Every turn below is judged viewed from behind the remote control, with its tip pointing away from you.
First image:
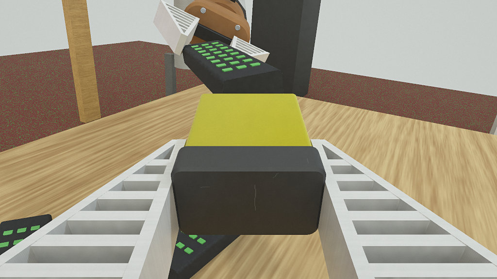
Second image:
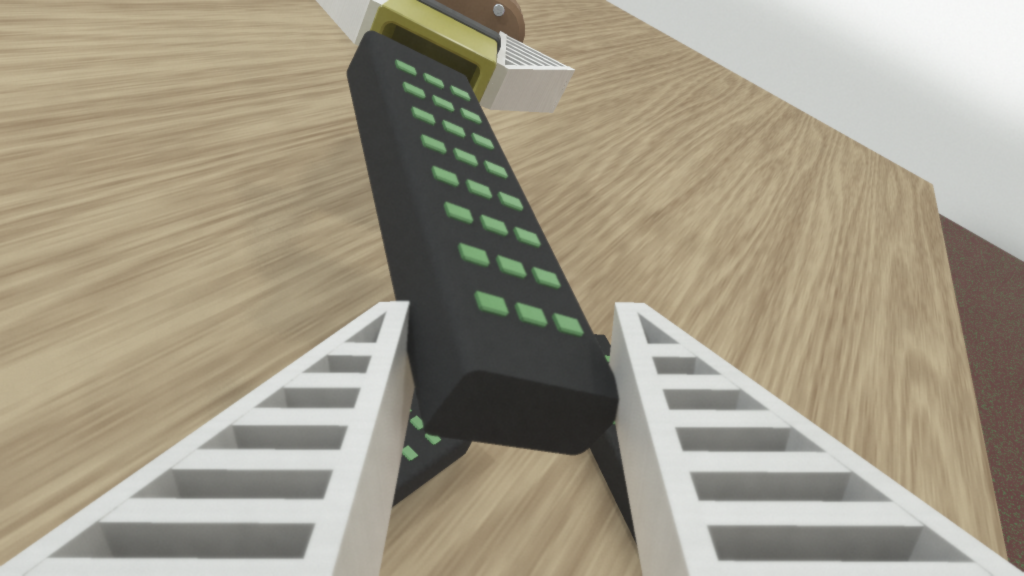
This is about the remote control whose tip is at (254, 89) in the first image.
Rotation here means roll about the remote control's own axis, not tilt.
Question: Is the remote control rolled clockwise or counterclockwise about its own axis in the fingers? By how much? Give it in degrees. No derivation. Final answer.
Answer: clockwise, 33°
